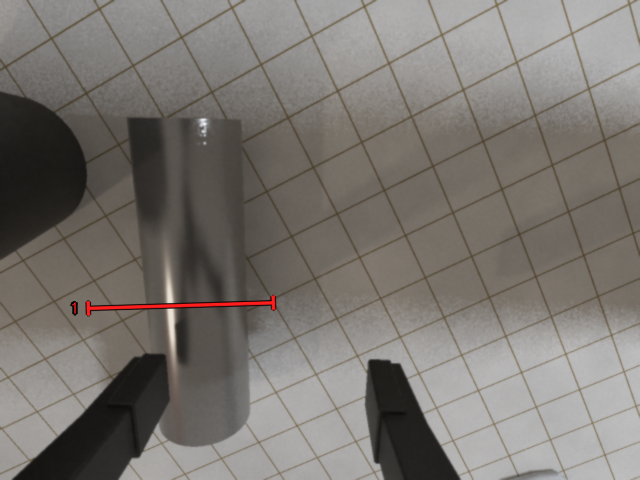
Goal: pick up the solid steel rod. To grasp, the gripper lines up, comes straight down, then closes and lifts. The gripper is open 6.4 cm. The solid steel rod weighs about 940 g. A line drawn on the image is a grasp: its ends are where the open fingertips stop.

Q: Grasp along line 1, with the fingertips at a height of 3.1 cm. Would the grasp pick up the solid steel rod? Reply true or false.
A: false
